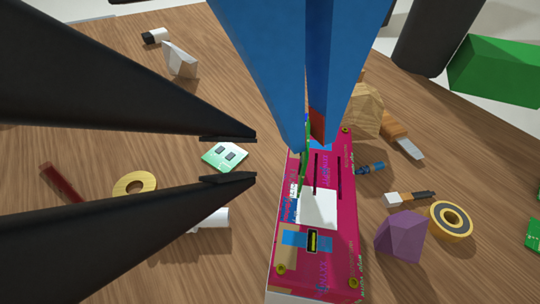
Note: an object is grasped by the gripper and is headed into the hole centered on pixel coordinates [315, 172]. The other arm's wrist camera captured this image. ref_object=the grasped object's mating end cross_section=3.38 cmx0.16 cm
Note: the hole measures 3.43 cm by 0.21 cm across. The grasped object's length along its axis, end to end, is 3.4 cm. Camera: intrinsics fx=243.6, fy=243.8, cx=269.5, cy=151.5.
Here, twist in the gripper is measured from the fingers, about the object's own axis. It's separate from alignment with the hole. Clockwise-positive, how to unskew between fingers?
-29°
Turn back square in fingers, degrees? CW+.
-29°
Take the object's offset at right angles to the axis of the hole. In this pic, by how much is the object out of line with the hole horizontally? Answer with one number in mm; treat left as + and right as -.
+9.3 mm
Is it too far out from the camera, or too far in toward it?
Too far in toward the camera, 10.4 mm.
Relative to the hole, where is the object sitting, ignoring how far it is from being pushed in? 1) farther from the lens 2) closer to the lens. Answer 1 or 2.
2
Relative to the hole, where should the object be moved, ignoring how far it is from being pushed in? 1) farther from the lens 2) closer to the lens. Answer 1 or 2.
1
